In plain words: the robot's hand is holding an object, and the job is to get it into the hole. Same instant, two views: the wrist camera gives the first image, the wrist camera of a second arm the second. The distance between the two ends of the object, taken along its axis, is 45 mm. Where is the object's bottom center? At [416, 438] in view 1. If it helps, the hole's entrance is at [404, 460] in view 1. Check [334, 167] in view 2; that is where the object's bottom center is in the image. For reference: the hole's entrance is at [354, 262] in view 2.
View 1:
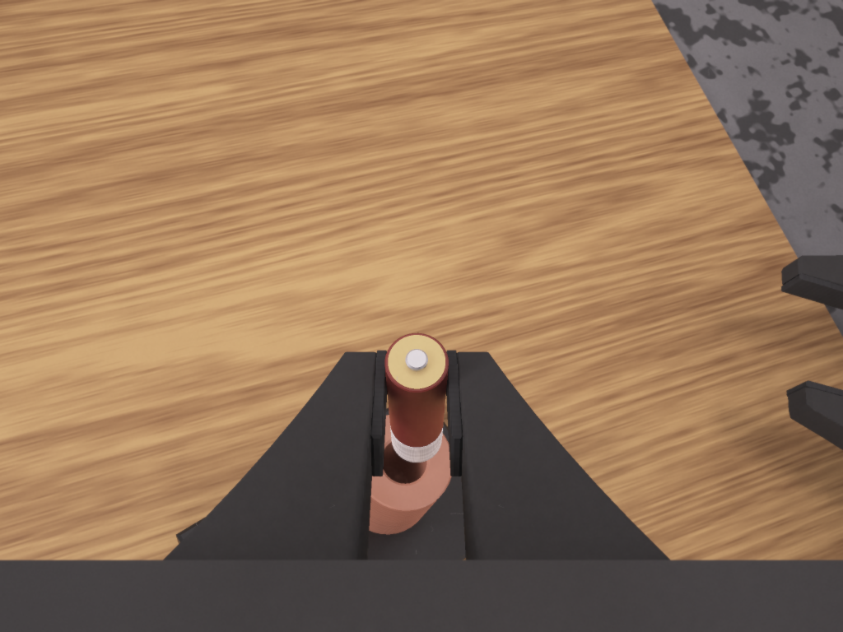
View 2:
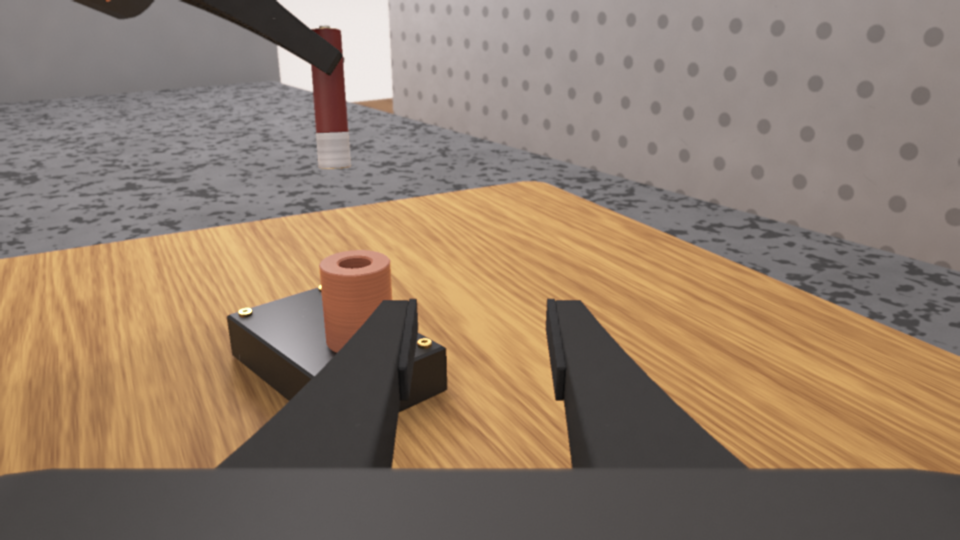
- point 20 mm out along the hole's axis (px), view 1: [419, 436]
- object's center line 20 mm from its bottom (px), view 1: [416, 408]
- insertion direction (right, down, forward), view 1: [-0.18, 0.41, 0.89]
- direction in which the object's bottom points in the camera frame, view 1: [0.00, 0.42, 0.91]
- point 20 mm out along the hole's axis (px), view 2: [350, 206]
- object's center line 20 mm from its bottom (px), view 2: [330, 106]
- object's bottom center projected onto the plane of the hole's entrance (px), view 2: [342, 259]
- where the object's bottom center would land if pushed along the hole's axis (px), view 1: [392, 477]

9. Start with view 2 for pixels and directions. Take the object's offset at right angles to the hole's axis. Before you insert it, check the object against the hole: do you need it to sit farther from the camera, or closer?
Closer

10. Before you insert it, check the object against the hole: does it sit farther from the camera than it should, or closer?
Farther

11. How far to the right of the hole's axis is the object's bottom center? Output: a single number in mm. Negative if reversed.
-4.2

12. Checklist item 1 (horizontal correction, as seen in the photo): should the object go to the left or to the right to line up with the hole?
Right

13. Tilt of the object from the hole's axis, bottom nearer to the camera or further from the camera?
nearer

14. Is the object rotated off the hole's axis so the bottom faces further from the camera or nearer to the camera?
nearer

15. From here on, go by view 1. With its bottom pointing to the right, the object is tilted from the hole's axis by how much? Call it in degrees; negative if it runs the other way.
+10

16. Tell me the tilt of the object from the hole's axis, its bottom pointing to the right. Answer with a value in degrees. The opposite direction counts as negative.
+10
